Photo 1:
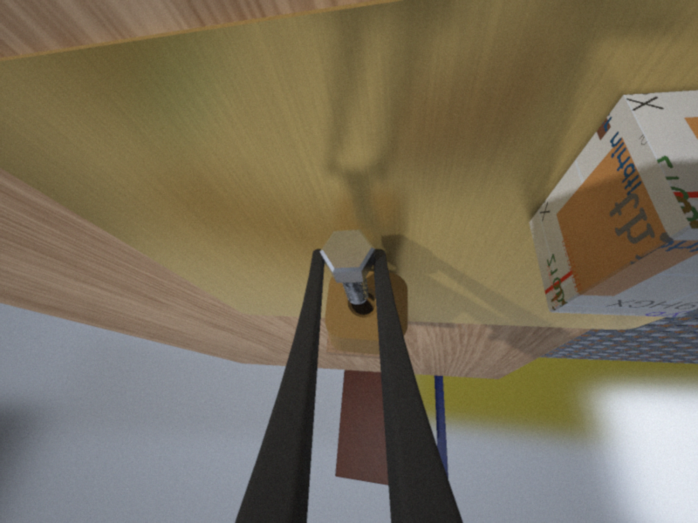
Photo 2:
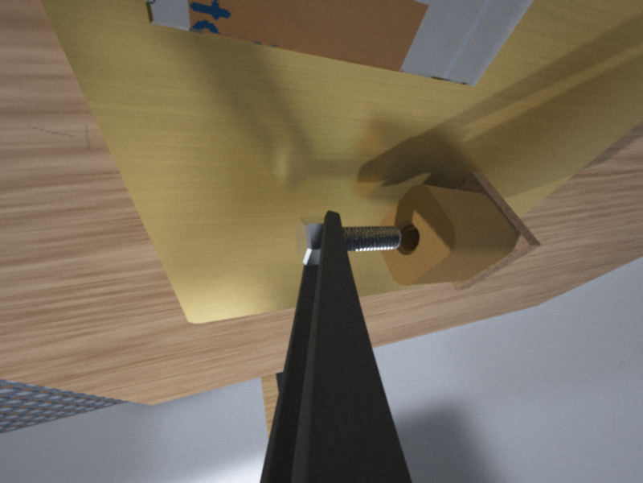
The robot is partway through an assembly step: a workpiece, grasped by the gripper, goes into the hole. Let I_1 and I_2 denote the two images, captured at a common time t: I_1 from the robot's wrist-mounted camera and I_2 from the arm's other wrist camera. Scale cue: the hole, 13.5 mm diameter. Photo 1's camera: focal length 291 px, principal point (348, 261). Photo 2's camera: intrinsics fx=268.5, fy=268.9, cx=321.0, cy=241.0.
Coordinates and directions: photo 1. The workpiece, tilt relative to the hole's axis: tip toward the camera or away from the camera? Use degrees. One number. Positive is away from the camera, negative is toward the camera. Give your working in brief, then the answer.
Tip at (357, 294)
30 mm back along its center line: (351, 269)
If it were straight, that would be at (359, 271)
The difference has a component of 0.8 px away from the camera
At about 2.06 px/mm, that's 0.8 / 2.06 = 0.4 mm
Its back end leans asin(0.4 / 30) = 1° that way, so its tip points toward the camera
So: -1
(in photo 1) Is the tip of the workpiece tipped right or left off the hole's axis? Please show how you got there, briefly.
Tip at (357, 294)
30 mm back along its center line: (351, 269)
If it were straight, that would be at (359, 271)
The difference has a component of 7.7 px left
At about 2.26 px/mm, that's 7.7 / 2.26 = 3.4 mm
Its back end leans asin(3.4 / 30) = 7° that way, so its tip points right
So: Right
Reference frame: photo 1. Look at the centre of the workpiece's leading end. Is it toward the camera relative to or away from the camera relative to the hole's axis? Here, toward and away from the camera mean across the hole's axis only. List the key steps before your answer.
Photo 1: tip at (357, 294), hole at (363, 301)
Photo 2: tip at (394, 237), hole at (406, 237)
Let g be the gap along the axis, d the offset away from photo 1's camera, and s the offset to the right in photo 1
s ≈ -3.7 mm
In photo 1 it looks 3.4 mm out along the axis: 0.32 g + 0.95 d + 0.03 s = 3.4
In photo 2 it looks 5.6 mm out along the axis: 0.71 g + 0.4 d - 0.57 s = 5.6
Solving: g = 3.5 mm, d = 2.5 mm
So: Away
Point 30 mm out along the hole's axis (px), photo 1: (366, 280)
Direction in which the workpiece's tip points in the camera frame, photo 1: [0.11, 0.46, 0.88]
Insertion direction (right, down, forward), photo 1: [0.00, 0.44, 0.90]
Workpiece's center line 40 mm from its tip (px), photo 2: (320, 240)
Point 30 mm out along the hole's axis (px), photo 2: (355, 236)
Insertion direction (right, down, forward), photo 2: [0.89, 0.02, 0.45]
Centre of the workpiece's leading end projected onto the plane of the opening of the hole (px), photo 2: (399, 237)
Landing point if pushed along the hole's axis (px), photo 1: (357, 296)
